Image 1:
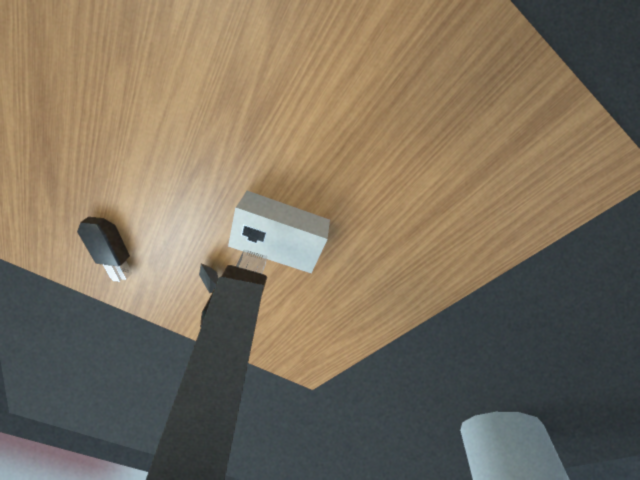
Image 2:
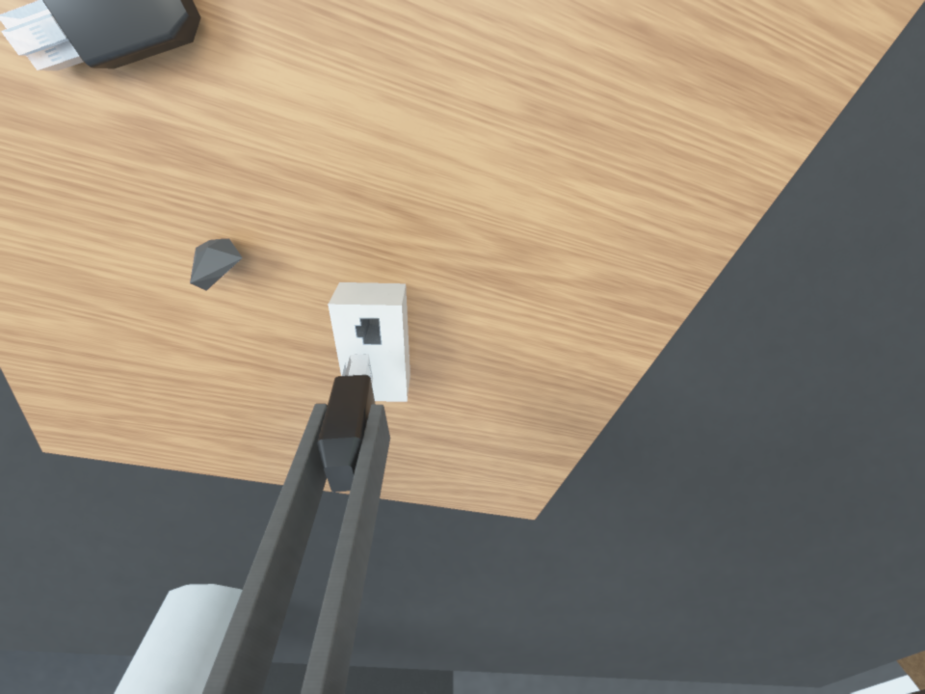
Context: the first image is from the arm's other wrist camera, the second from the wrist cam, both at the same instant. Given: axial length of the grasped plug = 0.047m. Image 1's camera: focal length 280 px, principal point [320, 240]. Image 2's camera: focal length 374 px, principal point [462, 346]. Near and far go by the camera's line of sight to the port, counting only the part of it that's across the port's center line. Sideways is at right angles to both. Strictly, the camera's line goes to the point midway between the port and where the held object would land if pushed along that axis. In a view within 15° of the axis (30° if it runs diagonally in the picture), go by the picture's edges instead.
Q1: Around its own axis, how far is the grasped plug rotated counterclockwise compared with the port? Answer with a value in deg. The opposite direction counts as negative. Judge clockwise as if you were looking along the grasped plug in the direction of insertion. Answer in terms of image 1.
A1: 2
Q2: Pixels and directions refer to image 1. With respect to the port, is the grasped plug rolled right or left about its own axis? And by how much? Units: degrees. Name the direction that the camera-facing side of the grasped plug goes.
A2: Left, 2°
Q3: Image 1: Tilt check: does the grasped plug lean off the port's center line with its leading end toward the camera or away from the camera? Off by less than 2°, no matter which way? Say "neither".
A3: Away
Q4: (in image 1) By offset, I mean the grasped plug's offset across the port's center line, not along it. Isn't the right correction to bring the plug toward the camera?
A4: Yes
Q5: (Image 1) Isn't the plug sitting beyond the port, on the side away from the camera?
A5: Yes
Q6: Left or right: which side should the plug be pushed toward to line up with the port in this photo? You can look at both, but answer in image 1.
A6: left
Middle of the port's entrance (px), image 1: [253, 233]
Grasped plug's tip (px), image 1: [254, 257]
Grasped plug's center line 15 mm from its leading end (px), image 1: [245, 278]
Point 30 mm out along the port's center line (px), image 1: [234, 273]
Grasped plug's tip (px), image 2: [361, 366]
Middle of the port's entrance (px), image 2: [370, 331]
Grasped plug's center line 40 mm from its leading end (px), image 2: [345, 457]
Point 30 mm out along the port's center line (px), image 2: [356, 382]
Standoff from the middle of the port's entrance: 15 mm
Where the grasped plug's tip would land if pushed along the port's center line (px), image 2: [368, 342]
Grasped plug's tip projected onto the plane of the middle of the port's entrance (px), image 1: [262, 239]
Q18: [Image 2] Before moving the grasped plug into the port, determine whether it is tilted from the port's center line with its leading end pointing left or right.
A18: Left
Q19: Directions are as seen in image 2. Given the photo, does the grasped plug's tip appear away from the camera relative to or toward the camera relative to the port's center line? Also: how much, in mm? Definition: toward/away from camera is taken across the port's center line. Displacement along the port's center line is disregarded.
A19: Away, 5 mm
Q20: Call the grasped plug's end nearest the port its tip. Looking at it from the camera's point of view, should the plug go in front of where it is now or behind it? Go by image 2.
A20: front
